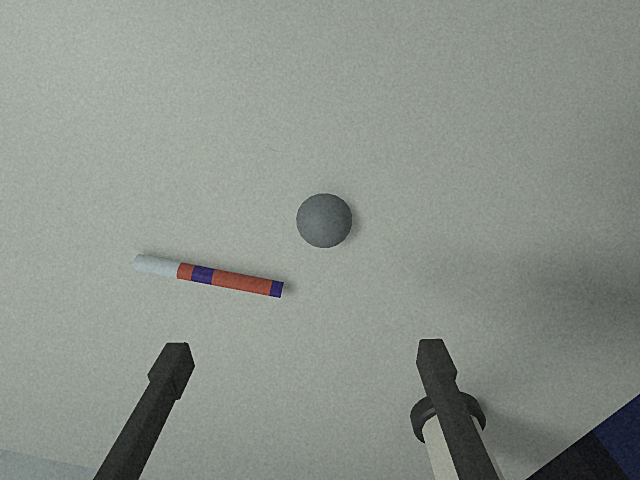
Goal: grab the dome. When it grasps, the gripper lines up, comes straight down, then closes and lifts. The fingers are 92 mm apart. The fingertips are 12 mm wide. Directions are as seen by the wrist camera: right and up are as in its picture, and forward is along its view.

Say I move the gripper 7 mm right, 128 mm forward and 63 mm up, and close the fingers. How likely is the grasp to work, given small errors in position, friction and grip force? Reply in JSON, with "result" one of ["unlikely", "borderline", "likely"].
{"result": "unlikely"}

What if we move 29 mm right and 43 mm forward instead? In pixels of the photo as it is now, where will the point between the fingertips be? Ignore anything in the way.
[360, 324]
